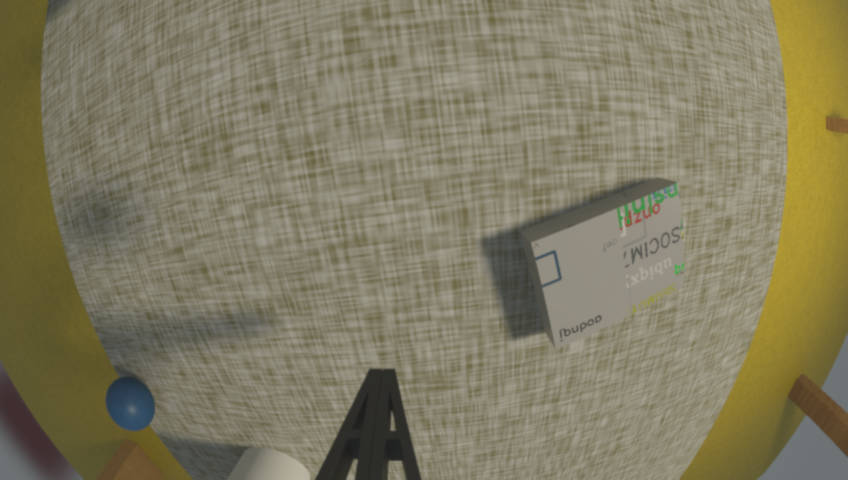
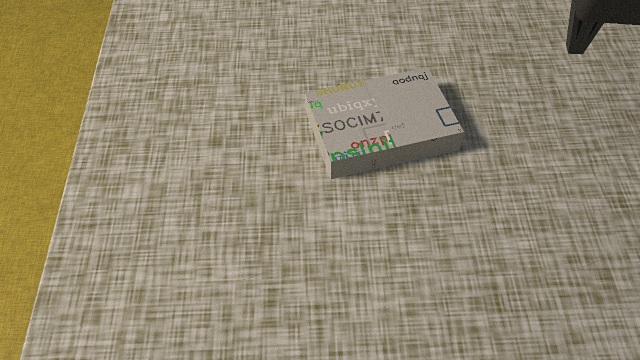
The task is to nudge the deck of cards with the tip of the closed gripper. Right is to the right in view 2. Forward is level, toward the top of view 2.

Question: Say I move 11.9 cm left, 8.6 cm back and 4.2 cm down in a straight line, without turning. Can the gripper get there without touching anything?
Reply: Yes.
